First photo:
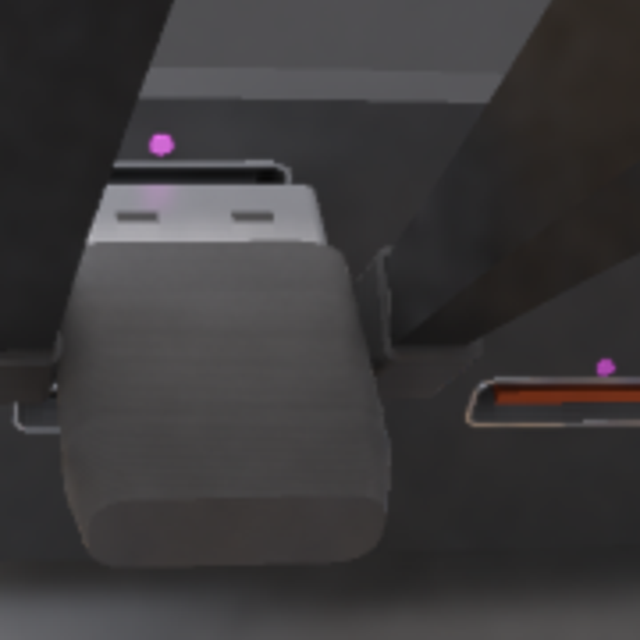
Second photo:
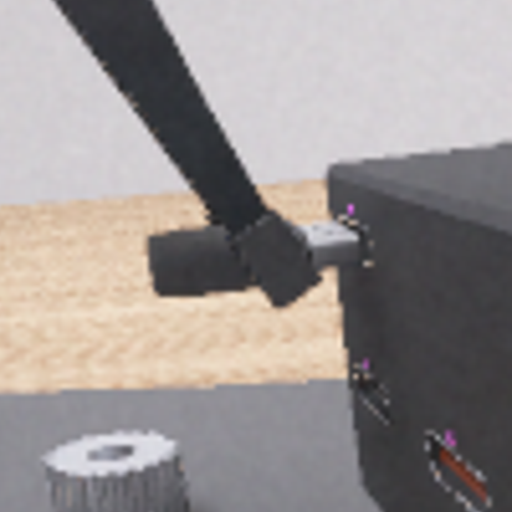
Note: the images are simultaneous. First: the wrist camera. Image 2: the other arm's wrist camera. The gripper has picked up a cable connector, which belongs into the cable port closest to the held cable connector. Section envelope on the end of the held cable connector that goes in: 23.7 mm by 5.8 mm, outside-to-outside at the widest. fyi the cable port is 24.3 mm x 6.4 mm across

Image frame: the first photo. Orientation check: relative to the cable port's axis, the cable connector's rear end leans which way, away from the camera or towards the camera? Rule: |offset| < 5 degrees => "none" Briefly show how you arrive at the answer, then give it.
Leading end at [186, 206]
30 mm back along its center line: [226, 459]
If it were straight, that would be at [226, 459]
The difference has a component of 0.0 px away from the camera
At about 7.66 px/mm, that's 0.0 / 7.66 = 0.0 mm
Its rear end leans asin(0.0 / 30) = 0° that way
Answer: none

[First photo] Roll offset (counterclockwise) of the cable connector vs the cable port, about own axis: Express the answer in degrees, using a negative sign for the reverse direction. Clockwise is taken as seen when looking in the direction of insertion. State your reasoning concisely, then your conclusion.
Across its leading end, its midline runs from [58, 207] to [312, 206]
Matched to the cable port, that would run from [58, 207] to [312, 206]
So it's rolled about 0°
Answer: 0

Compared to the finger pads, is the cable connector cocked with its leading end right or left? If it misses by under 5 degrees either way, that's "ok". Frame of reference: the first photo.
ok

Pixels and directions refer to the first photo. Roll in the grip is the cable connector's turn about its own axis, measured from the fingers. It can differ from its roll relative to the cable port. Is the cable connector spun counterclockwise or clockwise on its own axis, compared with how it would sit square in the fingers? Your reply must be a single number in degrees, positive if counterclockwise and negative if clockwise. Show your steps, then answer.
Across its leading end, its midline runs from [58, 207] to [312, 206]
Square in the fingers, that would run from [58, 207] to [312, 206]
So it's rolled about 0°
Answer: 0

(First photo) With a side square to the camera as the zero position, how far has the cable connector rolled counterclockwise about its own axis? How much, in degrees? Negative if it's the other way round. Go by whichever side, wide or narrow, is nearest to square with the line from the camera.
-12
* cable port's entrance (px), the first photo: [156, 191]
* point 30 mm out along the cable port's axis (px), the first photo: [191, 439]
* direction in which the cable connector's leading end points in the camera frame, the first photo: [-0.02, -0.78, 0.63]
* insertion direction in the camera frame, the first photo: [-0.02, -0.78, 0.63]
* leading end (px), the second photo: [346, 242]
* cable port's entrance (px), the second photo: [354, 239]
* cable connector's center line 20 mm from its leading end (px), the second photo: [242, 255]
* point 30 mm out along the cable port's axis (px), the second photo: [199, 258]
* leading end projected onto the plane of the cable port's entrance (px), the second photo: [357, 241]
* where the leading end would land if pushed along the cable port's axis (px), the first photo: [184, 191]

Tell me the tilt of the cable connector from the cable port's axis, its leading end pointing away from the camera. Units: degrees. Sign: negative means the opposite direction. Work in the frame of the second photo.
0
